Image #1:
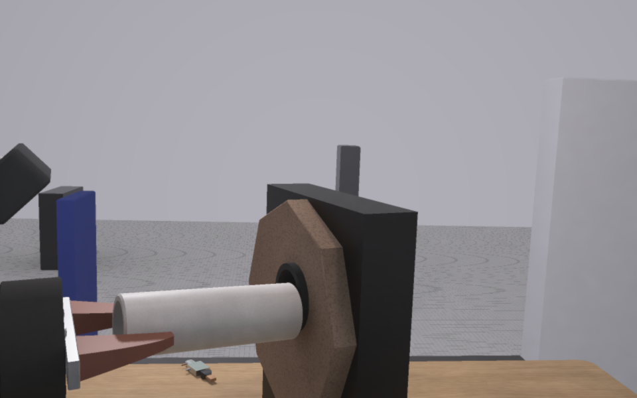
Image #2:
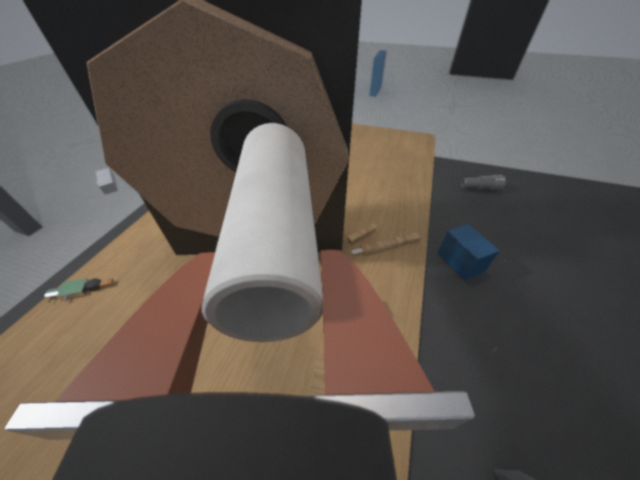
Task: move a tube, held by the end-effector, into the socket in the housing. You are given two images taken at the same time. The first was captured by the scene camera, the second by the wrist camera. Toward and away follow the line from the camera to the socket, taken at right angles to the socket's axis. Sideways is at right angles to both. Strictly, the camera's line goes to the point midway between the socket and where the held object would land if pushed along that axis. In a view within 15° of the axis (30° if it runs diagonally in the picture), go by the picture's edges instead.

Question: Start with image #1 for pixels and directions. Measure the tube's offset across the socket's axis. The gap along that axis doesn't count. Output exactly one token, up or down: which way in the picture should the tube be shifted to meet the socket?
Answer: up
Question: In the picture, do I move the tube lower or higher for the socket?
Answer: Move it higher in the picture.
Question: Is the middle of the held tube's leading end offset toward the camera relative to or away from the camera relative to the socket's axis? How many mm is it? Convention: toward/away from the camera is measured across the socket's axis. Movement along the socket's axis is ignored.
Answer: 12 mm toward
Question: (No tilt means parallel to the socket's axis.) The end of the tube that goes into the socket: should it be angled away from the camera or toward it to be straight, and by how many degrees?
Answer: Toward the camera, 5°
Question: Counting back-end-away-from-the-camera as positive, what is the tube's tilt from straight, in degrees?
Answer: -5 degrees
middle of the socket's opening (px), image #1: (287, 297)
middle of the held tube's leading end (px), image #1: (289, 310)
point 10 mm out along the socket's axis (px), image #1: (274, 298)
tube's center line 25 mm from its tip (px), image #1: (257, 313)
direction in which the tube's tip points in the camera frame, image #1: [0.86, 0.02, 0.50]
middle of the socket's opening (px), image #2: (251, 144)
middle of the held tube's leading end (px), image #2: (274, 154)
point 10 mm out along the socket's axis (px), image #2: (248, 152)
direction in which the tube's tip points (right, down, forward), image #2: [-0.09, -0.68, 0.73]
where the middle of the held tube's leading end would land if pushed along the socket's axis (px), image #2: (275, 151)
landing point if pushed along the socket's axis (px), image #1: (295, 310)
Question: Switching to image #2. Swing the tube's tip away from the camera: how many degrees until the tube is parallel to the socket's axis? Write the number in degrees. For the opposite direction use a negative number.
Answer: -4
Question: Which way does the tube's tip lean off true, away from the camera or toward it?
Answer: Away
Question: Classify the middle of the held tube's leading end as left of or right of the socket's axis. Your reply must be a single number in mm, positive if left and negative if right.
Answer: -16
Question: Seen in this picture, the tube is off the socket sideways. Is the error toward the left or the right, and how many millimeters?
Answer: Toward the right, 16 mm
